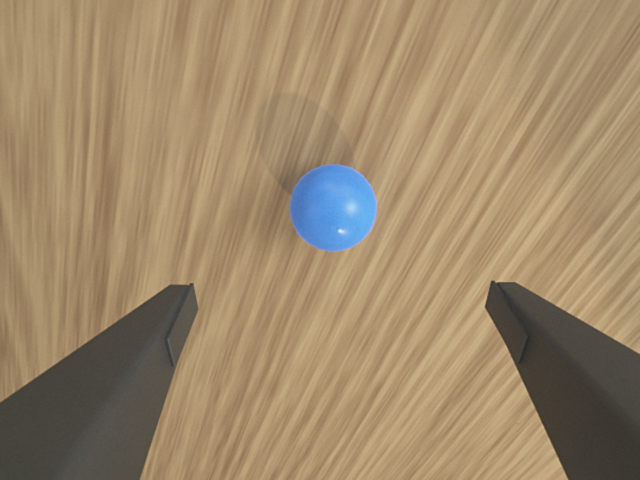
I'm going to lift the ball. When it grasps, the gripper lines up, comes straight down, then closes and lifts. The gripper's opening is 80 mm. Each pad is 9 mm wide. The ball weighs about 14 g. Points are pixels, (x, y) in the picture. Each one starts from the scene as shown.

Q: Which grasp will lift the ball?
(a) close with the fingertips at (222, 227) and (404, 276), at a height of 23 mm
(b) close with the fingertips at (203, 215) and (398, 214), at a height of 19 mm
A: (b)
